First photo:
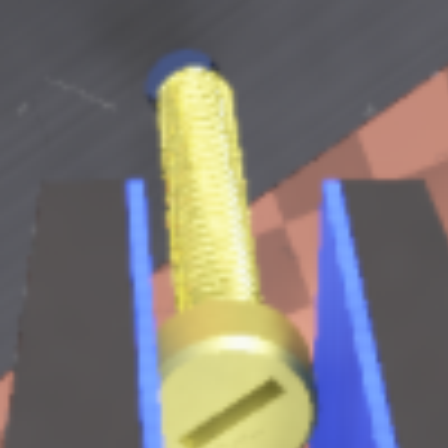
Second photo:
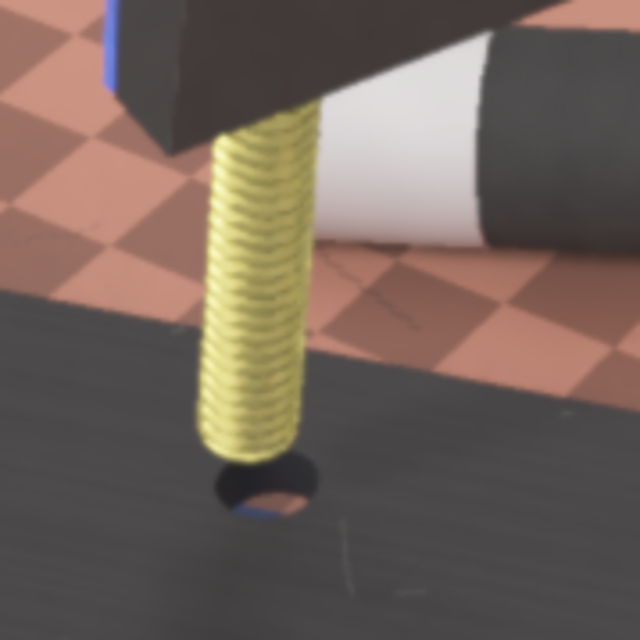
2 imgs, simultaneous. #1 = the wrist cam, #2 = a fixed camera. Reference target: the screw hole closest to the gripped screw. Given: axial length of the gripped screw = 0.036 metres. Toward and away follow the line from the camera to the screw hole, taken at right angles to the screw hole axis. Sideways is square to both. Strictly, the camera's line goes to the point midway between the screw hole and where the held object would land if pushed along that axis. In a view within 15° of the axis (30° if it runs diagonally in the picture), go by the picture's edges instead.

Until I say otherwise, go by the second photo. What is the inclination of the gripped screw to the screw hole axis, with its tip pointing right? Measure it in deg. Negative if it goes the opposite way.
-8

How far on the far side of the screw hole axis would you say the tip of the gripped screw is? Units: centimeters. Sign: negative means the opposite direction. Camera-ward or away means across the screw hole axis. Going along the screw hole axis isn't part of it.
-0.05

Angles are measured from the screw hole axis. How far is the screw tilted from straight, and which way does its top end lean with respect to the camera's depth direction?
6 degrees, top end toward the camera
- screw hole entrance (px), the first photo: (183, 85)
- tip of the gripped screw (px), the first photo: (194, 99)
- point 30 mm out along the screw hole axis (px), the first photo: (291, 295)
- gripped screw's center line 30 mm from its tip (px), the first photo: (224, 356)
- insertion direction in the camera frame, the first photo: [-0.15, -0.35, 0.92]
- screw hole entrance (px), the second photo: (267, 482)
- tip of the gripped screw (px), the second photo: (247, 428)
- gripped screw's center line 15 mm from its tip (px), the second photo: (262, 206)
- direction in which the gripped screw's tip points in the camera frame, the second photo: [-0.11, 0.74, 0.66]
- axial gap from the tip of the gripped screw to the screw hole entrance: 0.41 cm
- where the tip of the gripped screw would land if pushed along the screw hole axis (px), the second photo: (255, 490)
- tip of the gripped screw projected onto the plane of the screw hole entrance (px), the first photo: (181, 75)
